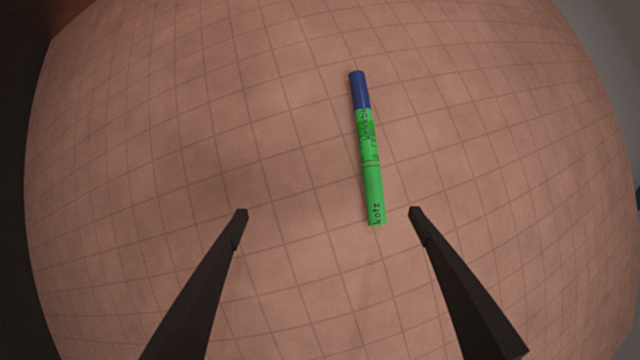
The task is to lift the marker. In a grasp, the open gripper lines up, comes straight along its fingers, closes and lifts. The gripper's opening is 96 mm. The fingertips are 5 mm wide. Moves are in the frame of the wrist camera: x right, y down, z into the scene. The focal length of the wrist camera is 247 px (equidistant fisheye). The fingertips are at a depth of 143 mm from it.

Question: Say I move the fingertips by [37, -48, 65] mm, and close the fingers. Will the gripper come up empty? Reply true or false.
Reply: false
